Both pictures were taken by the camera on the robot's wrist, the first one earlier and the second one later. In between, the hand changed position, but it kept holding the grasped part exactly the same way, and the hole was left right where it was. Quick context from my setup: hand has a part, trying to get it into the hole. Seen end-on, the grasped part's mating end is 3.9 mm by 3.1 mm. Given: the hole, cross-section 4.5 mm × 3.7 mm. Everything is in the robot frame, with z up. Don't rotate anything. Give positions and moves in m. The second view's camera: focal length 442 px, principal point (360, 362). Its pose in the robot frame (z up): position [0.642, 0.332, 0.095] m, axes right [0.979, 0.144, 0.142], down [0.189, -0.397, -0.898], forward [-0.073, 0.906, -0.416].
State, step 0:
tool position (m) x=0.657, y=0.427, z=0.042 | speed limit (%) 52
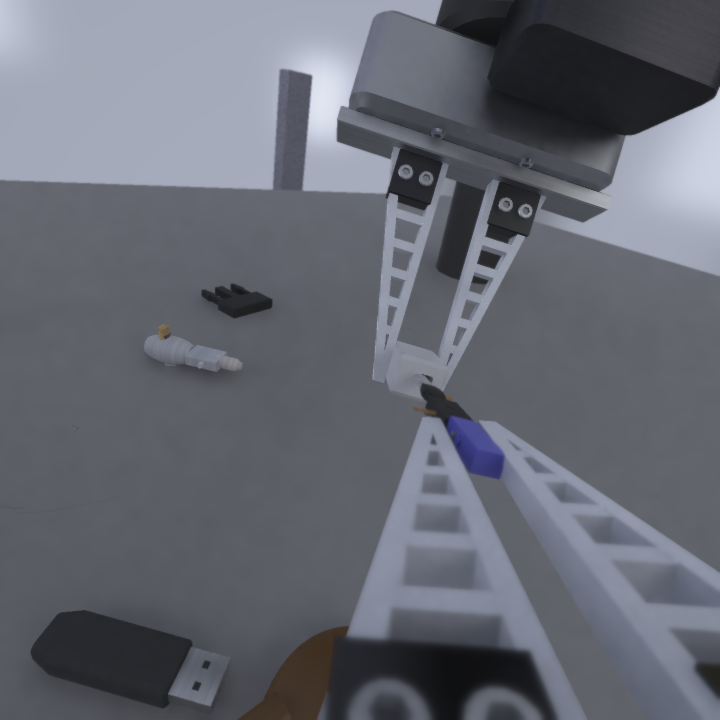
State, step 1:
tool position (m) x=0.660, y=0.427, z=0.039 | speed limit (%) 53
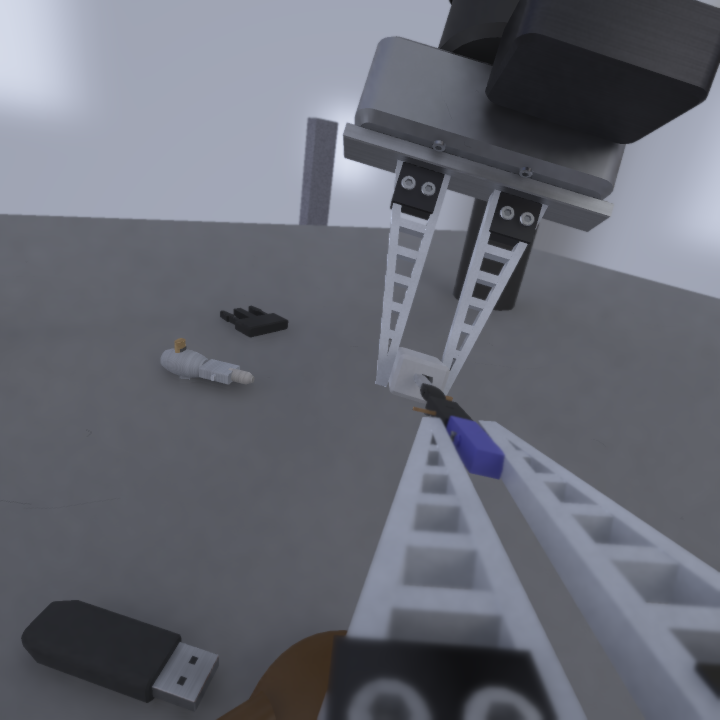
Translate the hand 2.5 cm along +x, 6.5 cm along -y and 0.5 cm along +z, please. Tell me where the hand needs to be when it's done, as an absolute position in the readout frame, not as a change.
x=0.685, y=0.362, z=0.044

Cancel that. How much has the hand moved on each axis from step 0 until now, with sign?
x=0.003, y=0.000, z=-0.003
